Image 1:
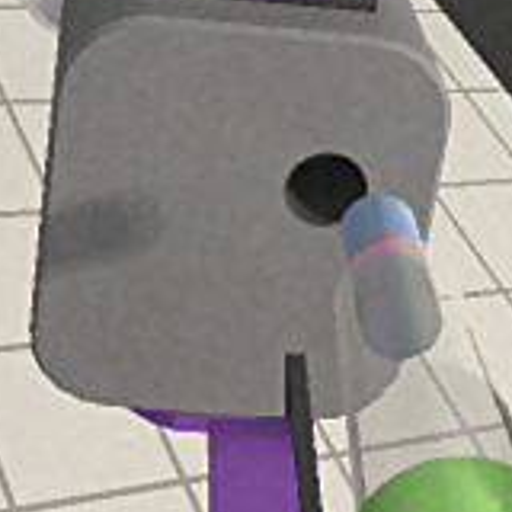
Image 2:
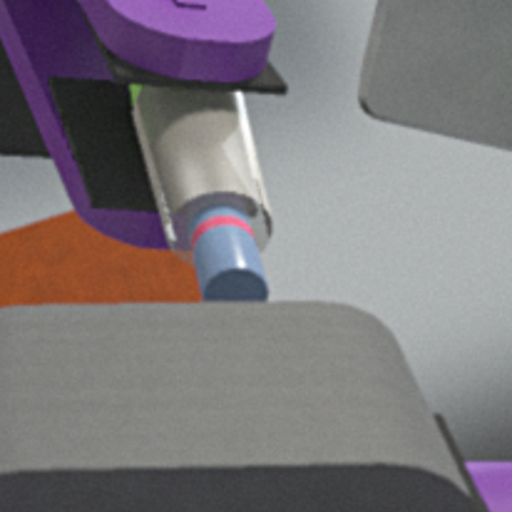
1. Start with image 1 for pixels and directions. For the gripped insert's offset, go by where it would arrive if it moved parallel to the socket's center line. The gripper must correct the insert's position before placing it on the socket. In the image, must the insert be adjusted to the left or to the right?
To the left
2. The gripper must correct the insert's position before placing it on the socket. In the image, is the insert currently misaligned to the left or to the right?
To the right
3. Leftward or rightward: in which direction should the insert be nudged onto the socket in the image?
Leftward
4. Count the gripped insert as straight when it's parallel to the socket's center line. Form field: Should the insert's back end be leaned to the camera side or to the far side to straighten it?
The back end should be leaned 3° to the far side.
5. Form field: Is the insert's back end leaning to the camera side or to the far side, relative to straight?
The back end leans 3° to the camera side.
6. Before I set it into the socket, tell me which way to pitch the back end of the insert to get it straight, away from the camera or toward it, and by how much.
Away from the camera by 3°
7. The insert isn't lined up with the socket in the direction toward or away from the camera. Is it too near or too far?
Too near
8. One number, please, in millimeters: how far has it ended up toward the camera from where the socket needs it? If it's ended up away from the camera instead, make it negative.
+2 mm
